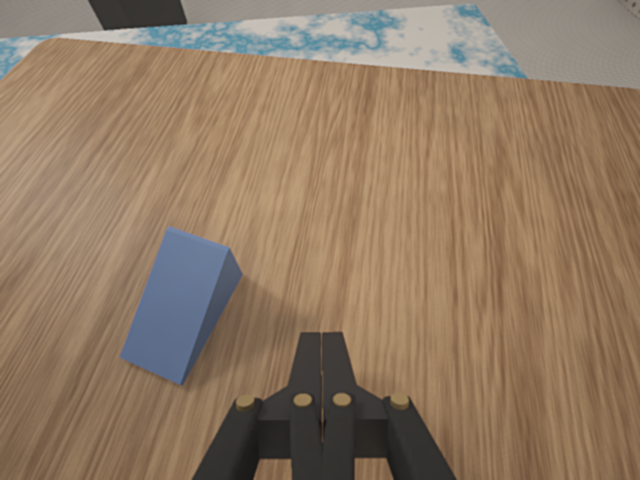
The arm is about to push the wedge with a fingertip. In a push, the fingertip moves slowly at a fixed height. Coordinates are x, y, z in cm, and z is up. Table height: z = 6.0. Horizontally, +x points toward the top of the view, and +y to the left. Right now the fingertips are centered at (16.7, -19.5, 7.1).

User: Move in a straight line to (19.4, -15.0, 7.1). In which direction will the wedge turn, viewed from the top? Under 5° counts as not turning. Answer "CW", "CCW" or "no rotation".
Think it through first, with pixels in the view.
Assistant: The push goes from (321, 345) to (218, 280).
In the view, it goes mostly left.
The center of mass is at (188, 292).
The push's line passes above the center of mass.
Pushing left, above the center of mass, turns it counterclockwise.
Answer: CCW

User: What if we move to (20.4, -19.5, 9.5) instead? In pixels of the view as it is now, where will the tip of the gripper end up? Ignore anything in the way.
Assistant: (321, 233)

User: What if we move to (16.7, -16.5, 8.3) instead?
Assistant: (238, 338)
